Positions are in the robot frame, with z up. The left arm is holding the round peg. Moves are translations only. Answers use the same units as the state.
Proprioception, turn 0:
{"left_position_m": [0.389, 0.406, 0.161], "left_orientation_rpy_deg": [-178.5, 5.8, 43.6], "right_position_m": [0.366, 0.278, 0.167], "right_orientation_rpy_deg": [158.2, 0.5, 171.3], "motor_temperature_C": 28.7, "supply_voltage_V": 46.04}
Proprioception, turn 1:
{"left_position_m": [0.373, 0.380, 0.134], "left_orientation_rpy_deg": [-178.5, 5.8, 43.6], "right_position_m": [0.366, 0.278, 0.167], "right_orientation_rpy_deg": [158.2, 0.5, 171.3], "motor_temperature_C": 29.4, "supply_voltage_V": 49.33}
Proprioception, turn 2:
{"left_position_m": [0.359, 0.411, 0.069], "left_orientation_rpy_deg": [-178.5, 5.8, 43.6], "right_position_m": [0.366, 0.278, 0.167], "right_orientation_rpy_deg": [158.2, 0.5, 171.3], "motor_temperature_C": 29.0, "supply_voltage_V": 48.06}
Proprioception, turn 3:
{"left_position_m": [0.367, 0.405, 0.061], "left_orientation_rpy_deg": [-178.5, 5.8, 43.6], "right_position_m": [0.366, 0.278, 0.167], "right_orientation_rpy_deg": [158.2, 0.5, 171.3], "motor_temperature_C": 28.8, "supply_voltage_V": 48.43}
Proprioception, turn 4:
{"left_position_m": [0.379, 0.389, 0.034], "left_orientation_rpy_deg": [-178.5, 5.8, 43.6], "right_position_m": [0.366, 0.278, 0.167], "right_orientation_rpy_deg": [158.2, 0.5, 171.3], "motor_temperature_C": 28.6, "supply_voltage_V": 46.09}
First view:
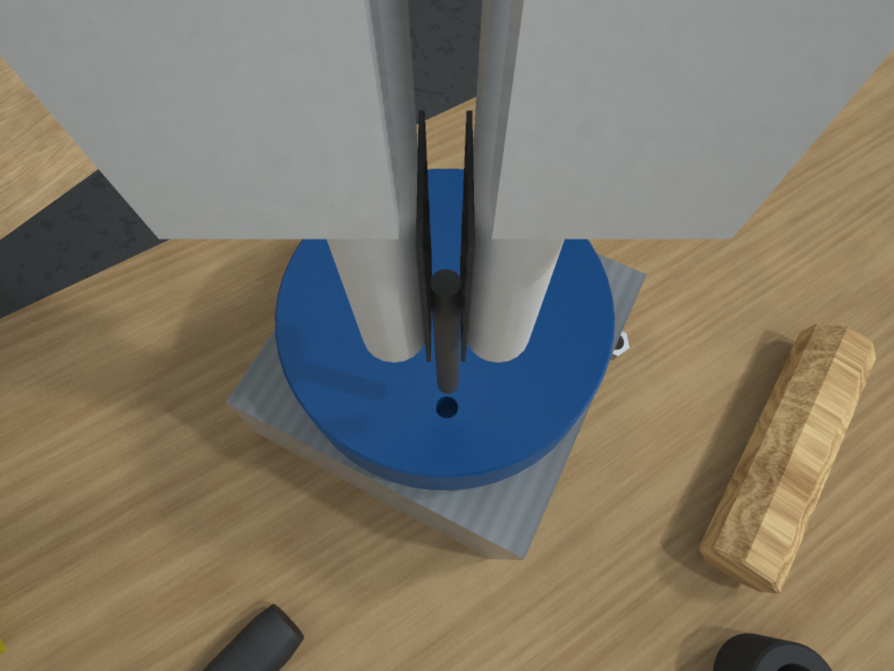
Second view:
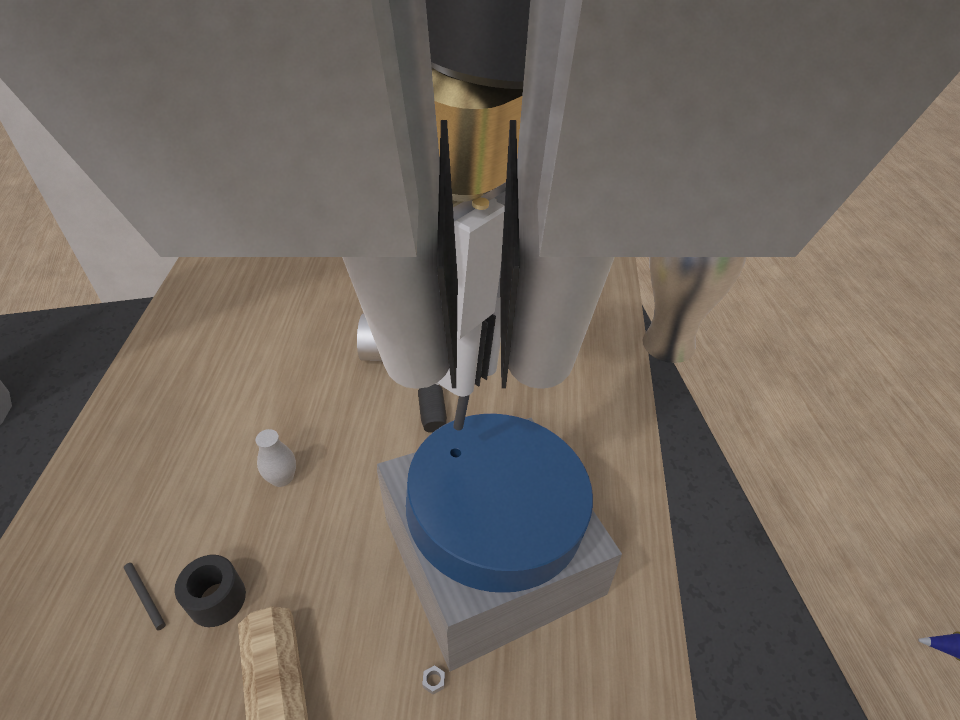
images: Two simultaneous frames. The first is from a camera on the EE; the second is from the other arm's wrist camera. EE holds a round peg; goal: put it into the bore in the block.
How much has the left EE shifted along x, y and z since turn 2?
[0.020, -0.022, -0.035]

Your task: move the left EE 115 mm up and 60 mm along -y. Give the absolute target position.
[0.379, 0.329, 0.149]

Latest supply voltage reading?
46.09 V
